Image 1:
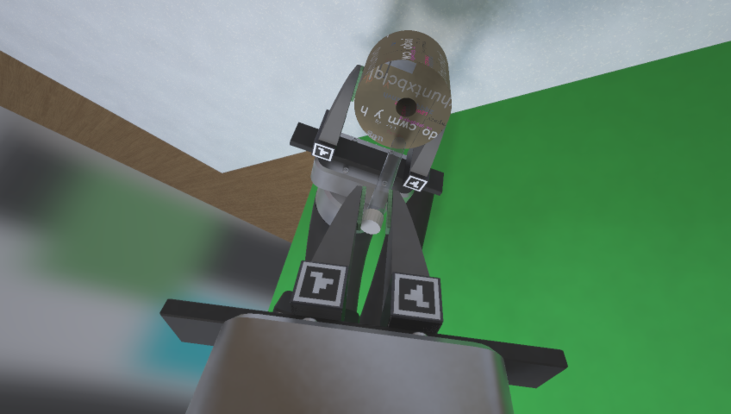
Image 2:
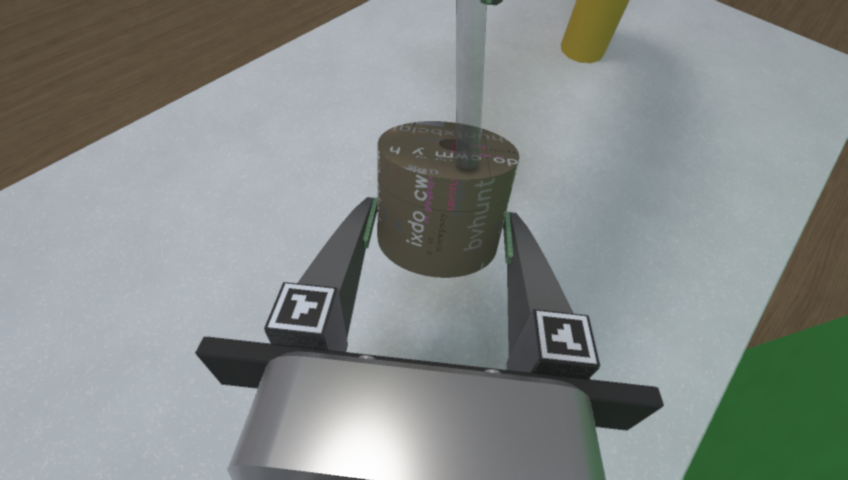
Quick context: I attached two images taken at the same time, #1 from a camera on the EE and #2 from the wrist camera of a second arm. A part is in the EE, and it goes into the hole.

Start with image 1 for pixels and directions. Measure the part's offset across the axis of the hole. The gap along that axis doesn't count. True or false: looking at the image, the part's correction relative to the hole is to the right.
True

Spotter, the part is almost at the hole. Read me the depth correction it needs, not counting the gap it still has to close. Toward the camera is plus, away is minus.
+23 mm

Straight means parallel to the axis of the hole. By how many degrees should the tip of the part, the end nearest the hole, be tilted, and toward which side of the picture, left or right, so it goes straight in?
8° to the left

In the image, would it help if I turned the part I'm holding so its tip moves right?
No

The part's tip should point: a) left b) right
a
